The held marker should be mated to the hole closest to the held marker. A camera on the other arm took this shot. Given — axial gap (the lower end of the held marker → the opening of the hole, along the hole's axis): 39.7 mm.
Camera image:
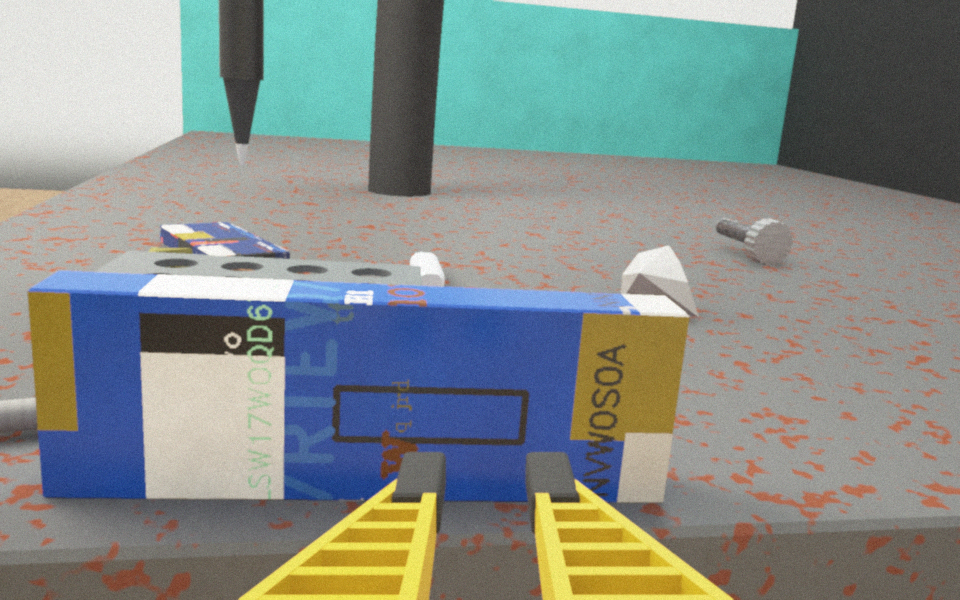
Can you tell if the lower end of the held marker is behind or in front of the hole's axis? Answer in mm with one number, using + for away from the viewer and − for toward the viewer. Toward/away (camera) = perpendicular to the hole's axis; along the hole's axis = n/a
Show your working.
Lower end at (242, 164), hole at (242, 266)
Gap along the axis ≈ 39.7 mm
Pushed straight in, it lands at (242, 266)
Its miss has a component of 0.0 px away from the viewer
Scale that way ≈ 0.58 px/mm
Offset = 0.0 / 0.58 = 0.0 mm
So: 0.0
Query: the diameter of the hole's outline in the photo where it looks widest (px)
43 px
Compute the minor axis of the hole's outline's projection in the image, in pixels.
9 px
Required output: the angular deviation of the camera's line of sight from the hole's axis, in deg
77 deg
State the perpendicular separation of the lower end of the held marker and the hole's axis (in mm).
0.1 mm
